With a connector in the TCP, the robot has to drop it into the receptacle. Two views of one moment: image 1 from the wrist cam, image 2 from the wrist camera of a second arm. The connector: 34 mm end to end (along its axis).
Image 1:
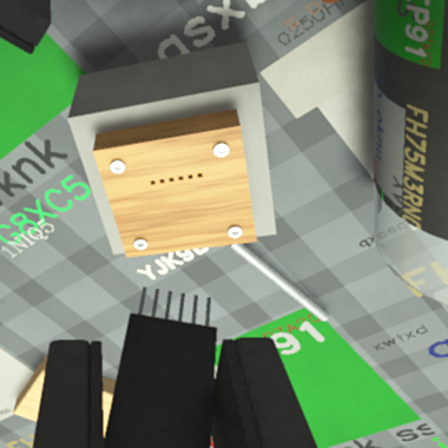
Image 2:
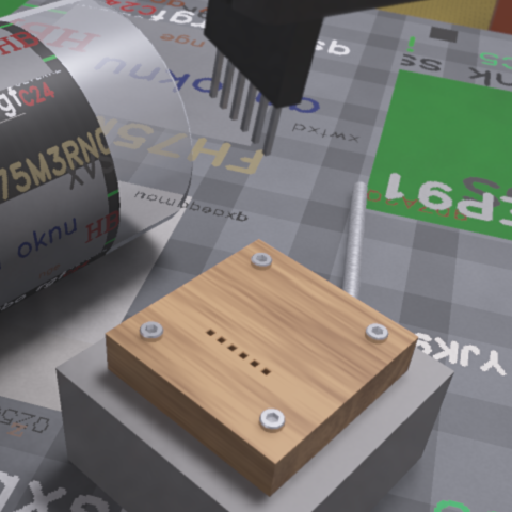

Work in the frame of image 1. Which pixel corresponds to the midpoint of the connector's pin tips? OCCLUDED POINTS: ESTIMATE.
(176, 293)
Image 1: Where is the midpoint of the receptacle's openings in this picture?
(176, 179)
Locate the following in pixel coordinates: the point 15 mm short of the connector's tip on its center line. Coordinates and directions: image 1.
(167, 359)
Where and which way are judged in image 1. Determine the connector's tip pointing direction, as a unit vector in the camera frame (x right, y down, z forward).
[0.22, -0.61, 0.77]
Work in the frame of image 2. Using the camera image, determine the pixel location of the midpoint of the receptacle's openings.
(237, 351)
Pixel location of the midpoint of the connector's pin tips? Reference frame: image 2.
(238, 124)
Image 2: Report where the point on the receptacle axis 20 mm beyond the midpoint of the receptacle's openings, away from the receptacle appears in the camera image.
(246, 258)
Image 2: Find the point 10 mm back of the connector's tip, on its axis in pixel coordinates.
(253, 51)
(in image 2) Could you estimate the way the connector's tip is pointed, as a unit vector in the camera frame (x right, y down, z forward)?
[-0.20, 0.65, 0.73]
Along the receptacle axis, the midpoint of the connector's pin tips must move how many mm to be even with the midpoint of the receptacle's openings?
44 mm
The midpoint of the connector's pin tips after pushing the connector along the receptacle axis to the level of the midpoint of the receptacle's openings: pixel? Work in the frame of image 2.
(219, 364)
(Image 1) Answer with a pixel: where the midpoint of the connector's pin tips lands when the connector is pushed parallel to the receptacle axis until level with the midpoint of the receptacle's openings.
(172, 166)
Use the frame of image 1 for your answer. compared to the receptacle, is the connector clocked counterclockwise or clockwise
clockwise
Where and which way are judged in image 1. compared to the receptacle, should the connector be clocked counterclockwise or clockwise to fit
counterclockwise
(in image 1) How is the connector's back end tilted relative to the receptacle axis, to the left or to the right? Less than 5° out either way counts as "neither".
left
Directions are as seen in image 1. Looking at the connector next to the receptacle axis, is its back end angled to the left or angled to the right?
left
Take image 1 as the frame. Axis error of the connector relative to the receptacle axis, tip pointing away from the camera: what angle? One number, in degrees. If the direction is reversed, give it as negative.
-2
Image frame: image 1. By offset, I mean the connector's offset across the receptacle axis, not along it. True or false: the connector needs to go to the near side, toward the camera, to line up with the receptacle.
False
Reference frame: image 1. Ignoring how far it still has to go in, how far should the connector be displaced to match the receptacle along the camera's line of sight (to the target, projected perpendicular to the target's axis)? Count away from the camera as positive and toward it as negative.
+4 mm
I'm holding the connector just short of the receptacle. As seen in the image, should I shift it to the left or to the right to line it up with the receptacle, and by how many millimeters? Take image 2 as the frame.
To the right, 3 mm
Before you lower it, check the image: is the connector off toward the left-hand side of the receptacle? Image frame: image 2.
Yes
